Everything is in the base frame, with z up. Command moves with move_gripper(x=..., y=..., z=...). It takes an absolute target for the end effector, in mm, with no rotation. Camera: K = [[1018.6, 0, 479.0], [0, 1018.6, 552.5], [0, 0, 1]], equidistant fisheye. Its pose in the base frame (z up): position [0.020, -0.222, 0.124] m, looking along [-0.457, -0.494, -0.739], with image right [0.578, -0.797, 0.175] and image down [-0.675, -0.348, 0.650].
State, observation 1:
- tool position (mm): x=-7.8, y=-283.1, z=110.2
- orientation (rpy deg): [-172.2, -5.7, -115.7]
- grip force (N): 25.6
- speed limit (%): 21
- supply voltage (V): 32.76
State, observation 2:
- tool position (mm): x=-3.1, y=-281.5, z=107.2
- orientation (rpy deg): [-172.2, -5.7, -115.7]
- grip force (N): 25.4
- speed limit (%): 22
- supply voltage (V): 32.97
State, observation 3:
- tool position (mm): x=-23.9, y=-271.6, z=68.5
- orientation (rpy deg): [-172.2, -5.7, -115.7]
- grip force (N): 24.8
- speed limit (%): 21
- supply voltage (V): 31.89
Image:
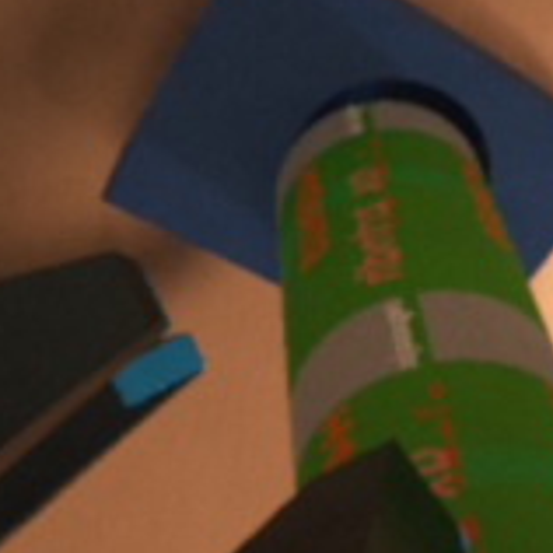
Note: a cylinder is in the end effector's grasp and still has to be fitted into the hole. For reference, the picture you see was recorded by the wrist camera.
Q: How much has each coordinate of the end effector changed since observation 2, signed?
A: x=-20.8, y=9.9, z=-38.7

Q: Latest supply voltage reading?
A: 31.89 V

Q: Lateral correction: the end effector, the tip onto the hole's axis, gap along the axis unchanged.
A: move_gripper(x=-21.7, y=-272.5, z=68.5)

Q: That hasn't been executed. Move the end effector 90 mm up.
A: move_gripper(x=-23.9, y=-271.6, z=158.5)
